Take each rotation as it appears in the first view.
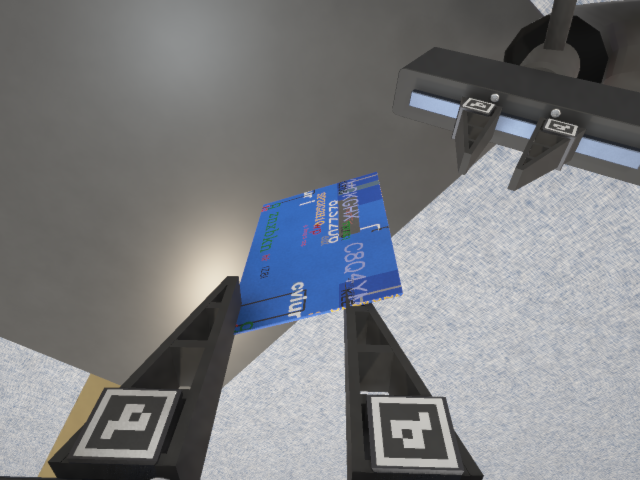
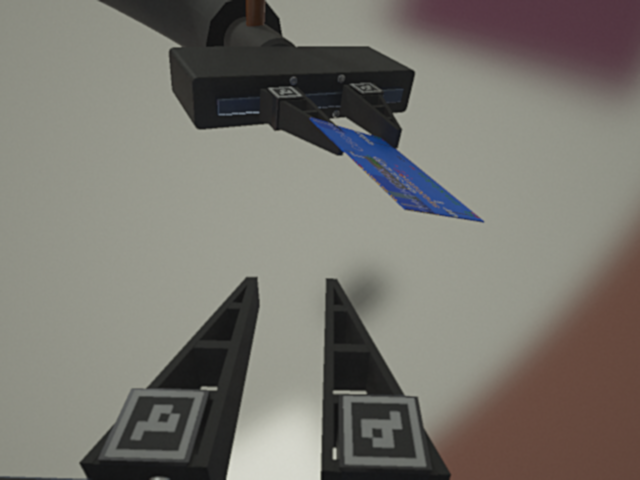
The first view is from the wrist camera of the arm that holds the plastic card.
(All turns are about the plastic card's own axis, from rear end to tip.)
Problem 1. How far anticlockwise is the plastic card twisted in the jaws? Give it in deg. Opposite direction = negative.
19
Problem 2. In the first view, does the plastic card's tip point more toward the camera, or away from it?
Away
